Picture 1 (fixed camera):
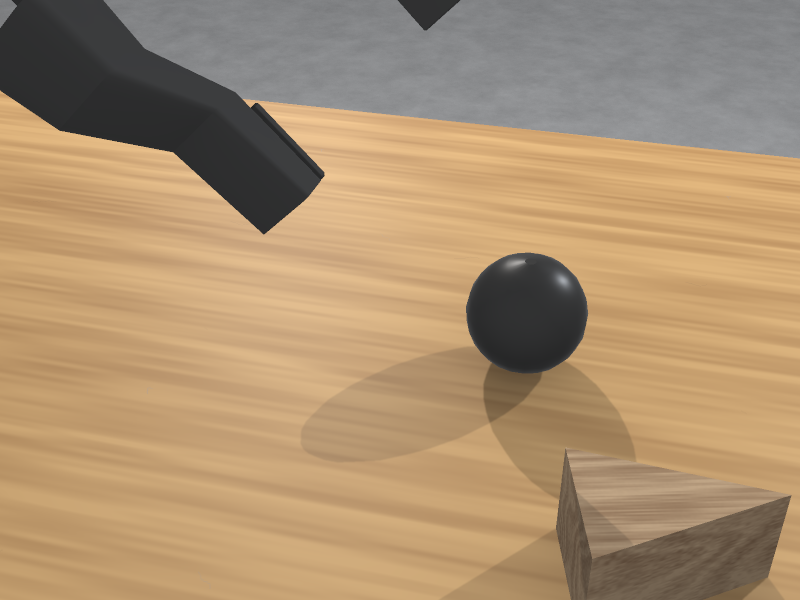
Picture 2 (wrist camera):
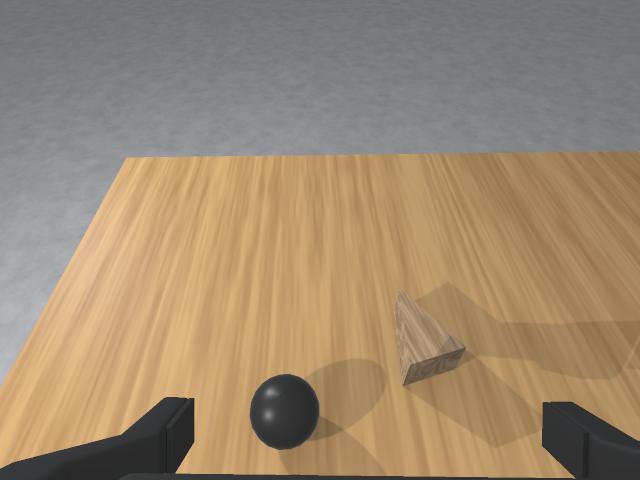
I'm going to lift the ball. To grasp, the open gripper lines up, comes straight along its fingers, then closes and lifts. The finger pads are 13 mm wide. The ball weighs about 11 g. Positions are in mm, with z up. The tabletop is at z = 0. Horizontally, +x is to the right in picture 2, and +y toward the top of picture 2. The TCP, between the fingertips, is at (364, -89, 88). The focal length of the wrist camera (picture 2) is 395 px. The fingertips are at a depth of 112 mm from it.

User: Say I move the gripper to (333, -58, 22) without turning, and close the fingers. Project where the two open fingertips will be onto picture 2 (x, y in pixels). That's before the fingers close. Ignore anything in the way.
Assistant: (174, 403) and (388, 406)

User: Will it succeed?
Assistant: Yes.

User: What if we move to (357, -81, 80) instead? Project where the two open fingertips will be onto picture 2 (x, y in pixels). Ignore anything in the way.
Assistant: (184, 401) and (498, 404)

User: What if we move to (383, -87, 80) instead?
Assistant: (265, 422) and (590, 426)

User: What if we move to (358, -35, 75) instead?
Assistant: (216, 293) and (460, 295)

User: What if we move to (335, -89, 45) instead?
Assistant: (141, 463) and (412, 466)

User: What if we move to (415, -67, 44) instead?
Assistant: (358, 404) and (602, 407)

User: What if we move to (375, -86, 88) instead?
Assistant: (235, 410) and (576, 414)

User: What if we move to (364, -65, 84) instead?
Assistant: (213, 348) and (508, 351)
